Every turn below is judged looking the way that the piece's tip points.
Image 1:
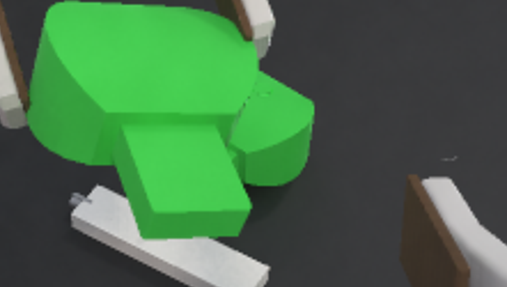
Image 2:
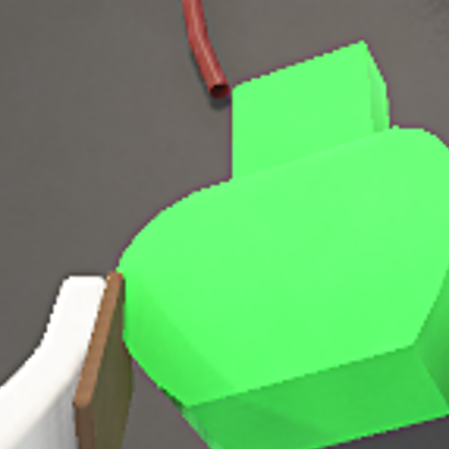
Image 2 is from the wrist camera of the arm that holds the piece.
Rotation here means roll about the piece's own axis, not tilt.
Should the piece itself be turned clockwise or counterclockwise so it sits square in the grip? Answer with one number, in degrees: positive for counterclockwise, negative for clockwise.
-22.4
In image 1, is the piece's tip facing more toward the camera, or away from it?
toward
